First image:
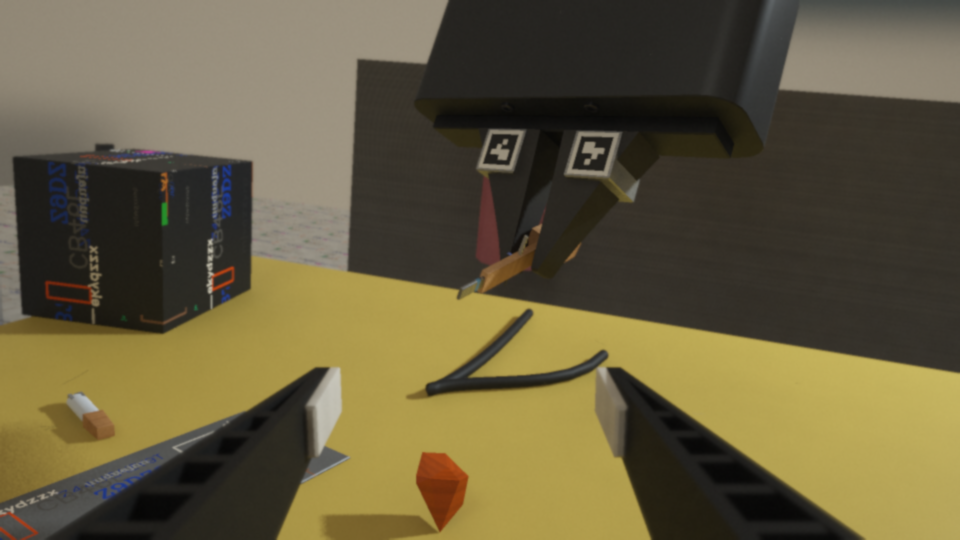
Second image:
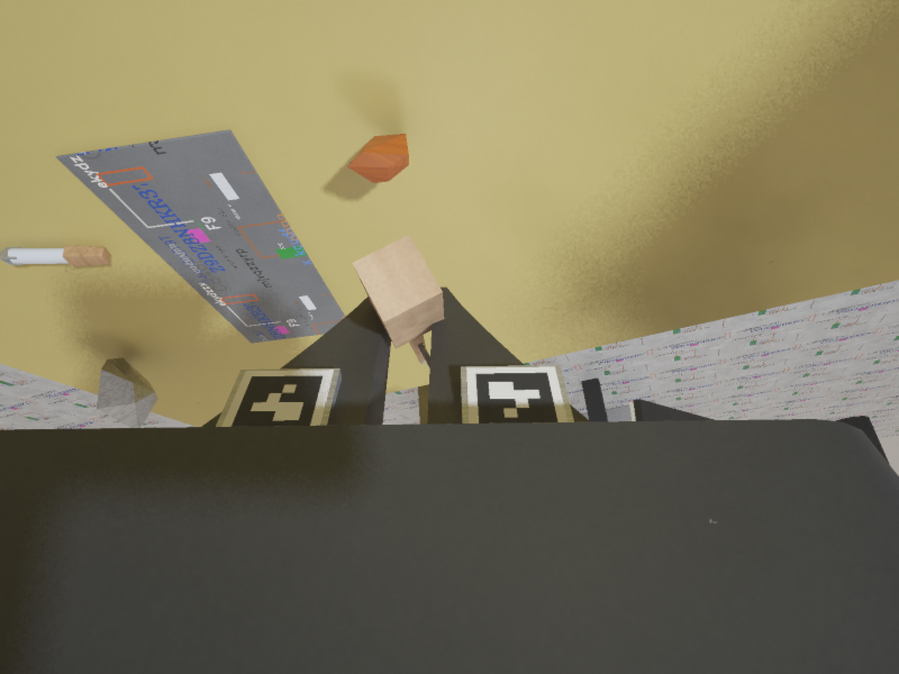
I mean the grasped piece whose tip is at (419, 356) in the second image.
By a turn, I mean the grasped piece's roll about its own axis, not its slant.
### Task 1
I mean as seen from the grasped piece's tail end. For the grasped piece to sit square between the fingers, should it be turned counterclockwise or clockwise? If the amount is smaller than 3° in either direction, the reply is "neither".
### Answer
clockwise
